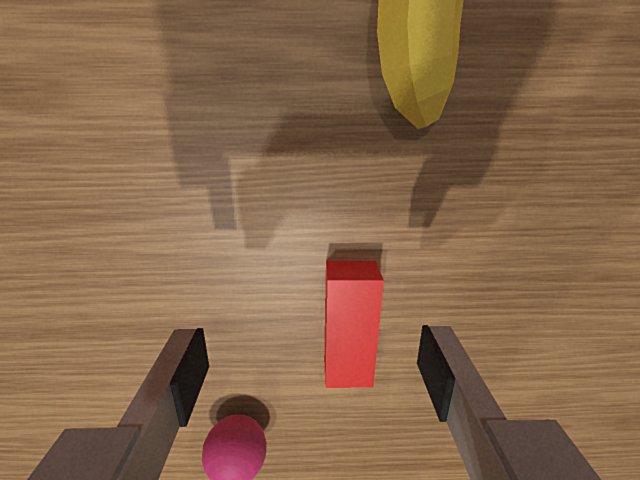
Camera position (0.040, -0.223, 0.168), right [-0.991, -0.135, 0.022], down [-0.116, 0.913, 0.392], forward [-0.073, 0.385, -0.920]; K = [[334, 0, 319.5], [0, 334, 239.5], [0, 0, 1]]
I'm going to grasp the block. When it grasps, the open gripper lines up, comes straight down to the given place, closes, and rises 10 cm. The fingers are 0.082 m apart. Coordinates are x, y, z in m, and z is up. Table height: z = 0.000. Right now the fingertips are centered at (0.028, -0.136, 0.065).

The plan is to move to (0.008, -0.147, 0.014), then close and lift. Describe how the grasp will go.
It's held firmly, and lifts cleanly.

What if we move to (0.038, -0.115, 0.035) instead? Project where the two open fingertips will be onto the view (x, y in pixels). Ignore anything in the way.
(202, 336) and (370, 334)
